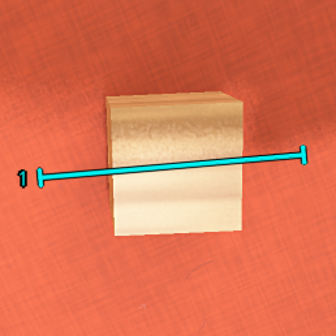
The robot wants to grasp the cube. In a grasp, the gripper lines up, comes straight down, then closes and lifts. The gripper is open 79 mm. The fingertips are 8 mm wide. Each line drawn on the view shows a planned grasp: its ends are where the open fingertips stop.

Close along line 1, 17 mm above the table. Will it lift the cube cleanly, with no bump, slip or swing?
Yes.
